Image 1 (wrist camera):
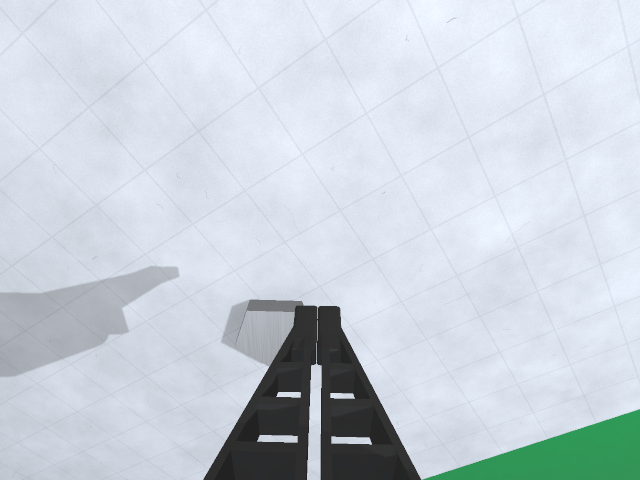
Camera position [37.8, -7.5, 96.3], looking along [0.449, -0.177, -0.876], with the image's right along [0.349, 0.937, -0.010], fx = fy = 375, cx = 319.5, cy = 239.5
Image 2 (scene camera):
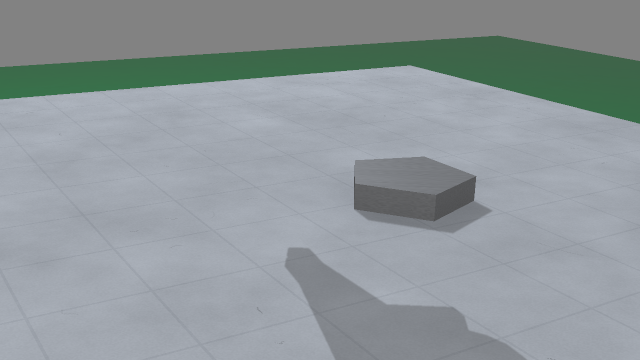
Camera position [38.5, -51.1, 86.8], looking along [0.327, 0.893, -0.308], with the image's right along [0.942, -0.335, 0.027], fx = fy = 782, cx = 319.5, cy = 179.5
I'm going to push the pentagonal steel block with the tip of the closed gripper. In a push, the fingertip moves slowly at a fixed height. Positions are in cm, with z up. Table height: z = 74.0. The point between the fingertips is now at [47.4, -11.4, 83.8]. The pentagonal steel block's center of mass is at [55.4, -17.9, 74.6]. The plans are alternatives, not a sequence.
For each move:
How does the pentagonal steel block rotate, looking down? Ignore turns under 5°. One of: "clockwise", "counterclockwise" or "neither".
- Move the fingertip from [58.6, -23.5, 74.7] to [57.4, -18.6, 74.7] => counterclockwise
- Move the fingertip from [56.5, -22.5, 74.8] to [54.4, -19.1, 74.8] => clockwise
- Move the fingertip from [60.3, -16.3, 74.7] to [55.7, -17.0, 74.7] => counterclockwise
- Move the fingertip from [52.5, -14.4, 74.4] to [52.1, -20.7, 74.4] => counterclockwise
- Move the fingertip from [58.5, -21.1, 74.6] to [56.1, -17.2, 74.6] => counterclockwise
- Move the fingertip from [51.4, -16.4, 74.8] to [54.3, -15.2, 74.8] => clockwise
